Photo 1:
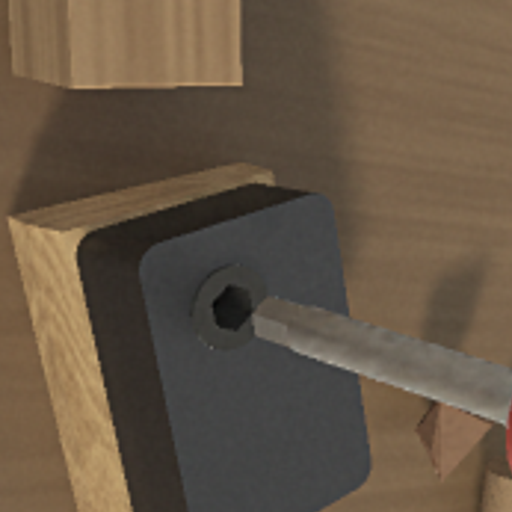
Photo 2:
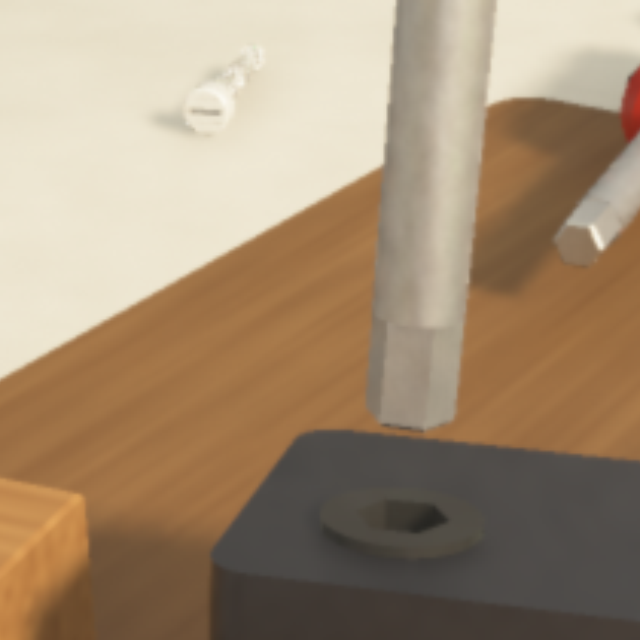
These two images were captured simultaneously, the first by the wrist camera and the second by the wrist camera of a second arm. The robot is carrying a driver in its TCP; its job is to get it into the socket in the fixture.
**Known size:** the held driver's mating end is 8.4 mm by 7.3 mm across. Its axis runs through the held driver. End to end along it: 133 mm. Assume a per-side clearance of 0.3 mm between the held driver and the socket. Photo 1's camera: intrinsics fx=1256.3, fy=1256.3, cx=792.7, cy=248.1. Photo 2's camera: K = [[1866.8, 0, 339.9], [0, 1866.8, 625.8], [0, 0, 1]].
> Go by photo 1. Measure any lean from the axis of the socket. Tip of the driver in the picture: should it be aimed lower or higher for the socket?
lower
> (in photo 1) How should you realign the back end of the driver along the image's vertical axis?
Tilt it up
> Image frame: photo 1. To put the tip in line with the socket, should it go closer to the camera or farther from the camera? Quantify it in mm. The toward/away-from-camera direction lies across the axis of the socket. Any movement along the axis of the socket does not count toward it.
0 mm
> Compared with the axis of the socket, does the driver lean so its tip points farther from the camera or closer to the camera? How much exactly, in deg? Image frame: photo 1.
farther, 1°
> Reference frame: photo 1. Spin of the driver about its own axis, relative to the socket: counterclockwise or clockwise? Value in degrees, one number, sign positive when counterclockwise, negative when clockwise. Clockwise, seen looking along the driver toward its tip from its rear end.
0
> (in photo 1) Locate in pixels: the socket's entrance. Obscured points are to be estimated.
(232, 308)
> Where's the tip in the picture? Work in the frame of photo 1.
(269, 317)
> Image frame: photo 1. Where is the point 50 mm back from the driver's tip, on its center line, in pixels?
(474, 384)
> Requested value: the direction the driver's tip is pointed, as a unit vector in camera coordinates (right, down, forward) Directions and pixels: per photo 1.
[-0.85, -0.19, 0.49]
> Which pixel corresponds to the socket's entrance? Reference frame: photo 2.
(402, 515)
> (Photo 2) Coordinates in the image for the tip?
(409, 417)
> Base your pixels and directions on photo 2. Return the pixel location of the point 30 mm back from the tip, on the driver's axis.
(438, 85)
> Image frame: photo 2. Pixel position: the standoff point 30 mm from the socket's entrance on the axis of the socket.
(419, 196)
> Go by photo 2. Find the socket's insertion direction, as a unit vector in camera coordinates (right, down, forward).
[-0.04, 0.91, 0.42]
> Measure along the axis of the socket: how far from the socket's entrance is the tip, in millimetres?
10 mm
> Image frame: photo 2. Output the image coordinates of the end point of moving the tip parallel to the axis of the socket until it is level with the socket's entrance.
(403, 515)
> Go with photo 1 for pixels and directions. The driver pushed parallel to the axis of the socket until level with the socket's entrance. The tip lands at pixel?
(233, 308)
